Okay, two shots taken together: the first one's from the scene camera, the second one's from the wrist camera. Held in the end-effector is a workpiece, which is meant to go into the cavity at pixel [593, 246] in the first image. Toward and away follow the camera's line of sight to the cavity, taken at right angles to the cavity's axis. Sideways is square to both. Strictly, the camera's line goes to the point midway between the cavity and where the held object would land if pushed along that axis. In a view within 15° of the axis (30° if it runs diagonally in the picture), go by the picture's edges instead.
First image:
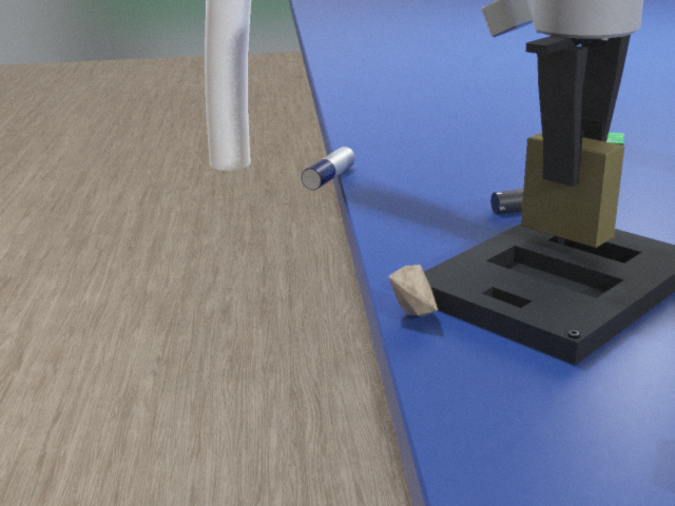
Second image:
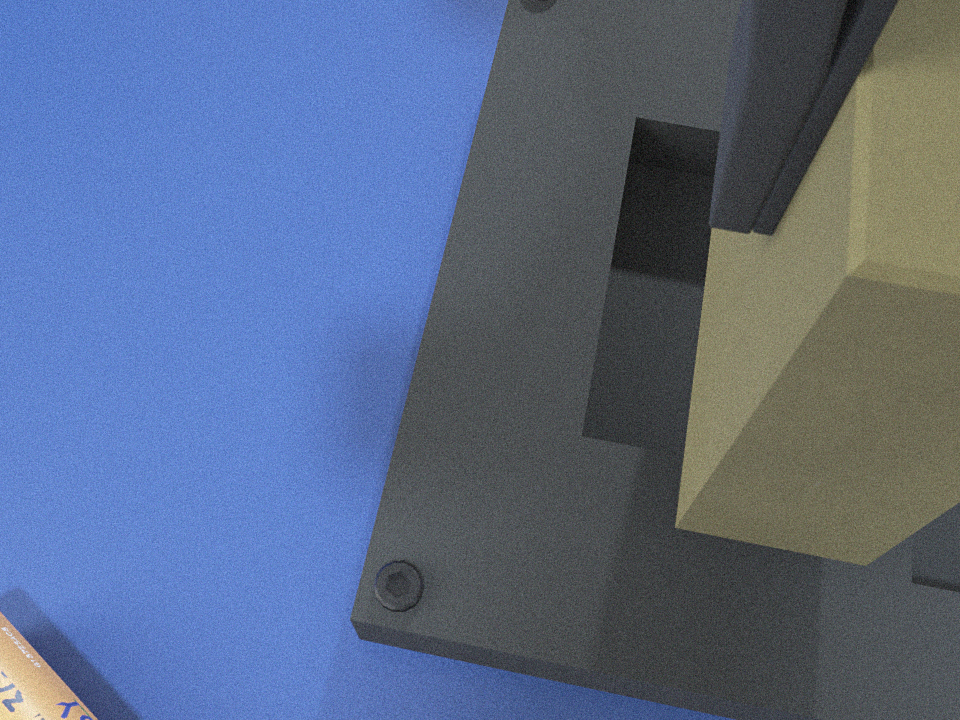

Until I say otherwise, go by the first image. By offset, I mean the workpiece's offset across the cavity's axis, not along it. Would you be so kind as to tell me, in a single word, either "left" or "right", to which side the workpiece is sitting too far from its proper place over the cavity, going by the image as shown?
left
